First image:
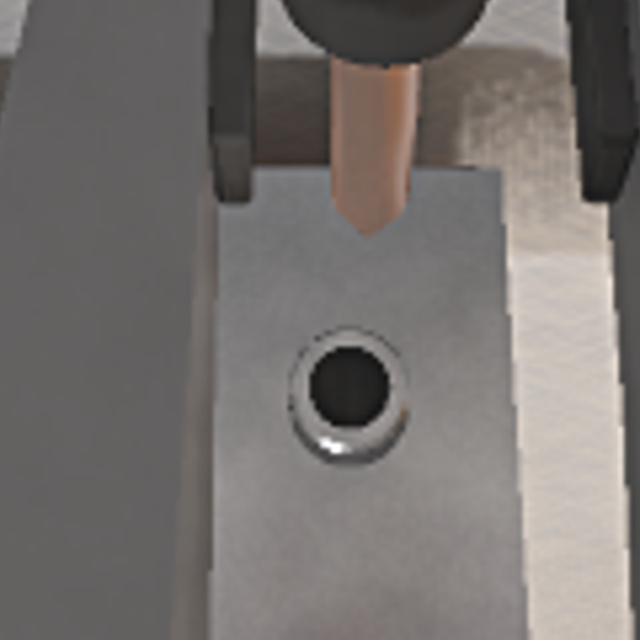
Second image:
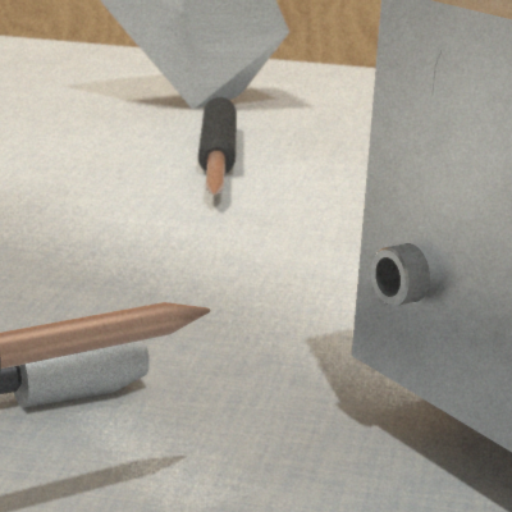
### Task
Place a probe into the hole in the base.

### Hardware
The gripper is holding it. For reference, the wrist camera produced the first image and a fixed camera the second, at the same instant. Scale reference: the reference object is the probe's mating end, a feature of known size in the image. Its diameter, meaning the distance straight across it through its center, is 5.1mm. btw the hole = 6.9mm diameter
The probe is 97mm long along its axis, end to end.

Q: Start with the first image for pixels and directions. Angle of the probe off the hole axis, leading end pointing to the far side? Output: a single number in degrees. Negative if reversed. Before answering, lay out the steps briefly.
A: Leading end at x=367, y=232
30 mm back along its center line: x=379, y=35
If it were straight, that would be at x=378, y=35
The difference has a component of 0.1 px to the far side
At about 16.25 px/mm, that's 0.1 / 16.25 = 0.0 mm
Its rear end leans asin(0.0 / 30) = 0° that way
=> 0
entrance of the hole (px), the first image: x=349, y=387
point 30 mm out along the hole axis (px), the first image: x=355, y=259
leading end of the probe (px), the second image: x=209, y=310
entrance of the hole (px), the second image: x=387, y=277
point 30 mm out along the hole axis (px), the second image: x=239, y=306
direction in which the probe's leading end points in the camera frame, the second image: [0.83, -0.20, 0.52]
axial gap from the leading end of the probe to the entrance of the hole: 35.1 mm
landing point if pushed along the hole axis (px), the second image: x=385, y=275
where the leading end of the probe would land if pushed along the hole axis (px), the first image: x=359, y=387
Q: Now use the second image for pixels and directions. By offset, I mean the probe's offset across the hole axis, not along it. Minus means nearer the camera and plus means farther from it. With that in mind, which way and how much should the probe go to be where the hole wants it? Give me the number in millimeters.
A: -0.7 mm
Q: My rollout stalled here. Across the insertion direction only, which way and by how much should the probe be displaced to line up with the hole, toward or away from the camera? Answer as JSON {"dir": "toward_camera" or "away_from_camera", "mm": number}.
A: {"dir": "toward_camera", "mm": 0.7}
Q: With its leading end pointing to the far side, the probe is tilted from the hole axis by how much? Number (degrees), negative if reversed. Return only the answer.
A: 0
